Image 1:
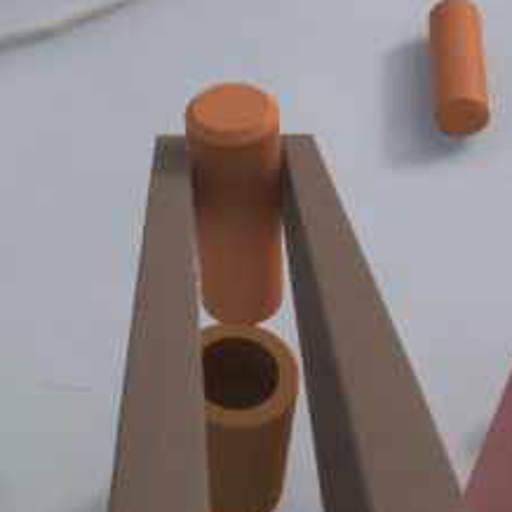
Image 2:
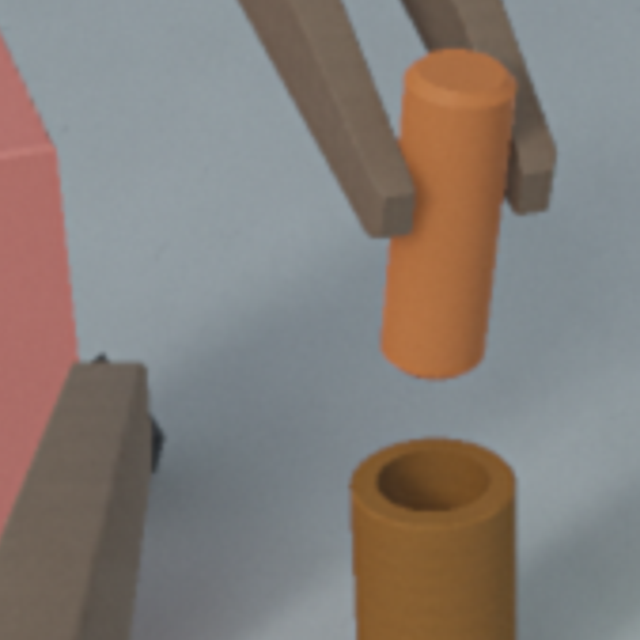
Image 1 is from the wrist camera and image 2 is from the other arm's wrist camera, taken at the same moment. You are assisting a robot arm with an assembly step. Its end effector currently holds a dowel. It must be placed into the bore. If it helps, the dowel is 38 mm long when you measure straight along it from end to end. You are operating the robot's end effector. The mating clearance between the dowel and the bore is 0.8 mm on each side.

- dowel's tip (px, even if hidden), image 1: (242, 300)
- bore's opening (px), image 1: (236, 372)
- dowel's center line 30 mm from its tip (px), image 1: (233, 151)
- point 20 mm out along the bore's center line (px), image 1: (242, 299)
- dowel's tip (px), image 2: (431, 356)
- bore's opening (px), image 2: (433, 480)
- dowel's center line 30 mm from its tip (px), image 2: (454, 133)
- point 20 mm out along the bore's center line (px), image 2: (429, 337)
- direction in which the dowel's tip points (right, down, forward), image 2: [-0.08, 0.81, 0.58]
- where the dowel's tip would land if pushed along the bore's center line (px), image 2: (434, 485)
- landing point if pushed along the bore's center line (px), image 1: (236, 366)
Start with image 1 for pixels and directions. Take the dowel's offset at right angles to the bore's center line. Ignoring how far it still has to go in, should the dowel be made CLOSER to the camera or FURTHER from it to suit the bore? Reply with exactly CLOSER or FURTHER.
CLOSER
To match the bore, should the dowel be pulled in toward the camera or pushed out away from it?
Pulled in
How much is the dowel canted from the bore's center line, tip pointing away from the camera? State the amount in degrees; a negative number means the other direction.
-5.0
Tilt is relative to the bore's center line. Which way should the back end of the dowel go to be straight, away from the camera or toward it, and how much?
Toward the camera, 5.0 degrees.
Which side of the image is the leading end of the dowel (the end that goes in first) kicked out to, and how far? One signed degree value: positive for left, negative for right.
-5.1°
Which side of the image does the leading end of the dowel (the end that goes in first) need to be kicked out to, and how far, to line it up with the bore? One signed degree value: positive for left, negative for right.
5.1°
